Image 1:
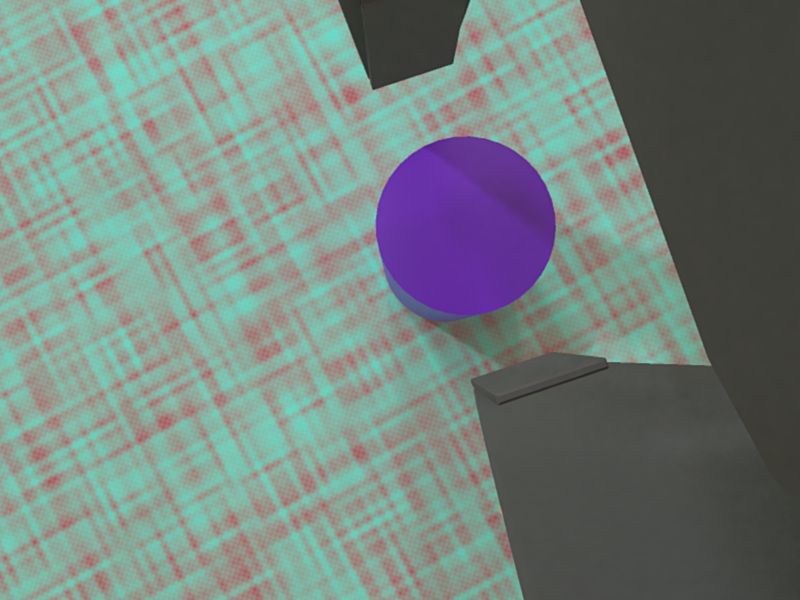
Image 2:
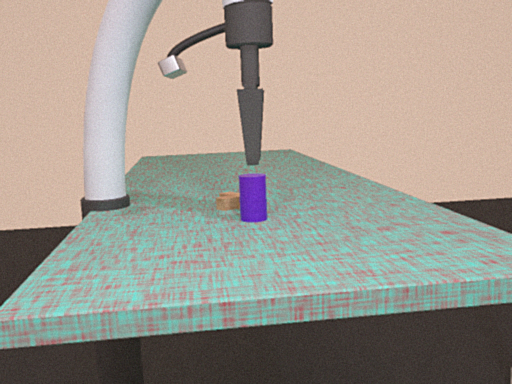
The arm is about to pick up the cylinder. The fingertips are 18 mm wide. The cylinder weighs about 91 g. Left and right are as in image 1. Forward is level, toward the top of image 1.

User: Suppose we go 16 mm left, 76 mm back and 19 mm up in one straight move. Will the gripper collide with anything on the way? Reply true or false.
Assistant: false
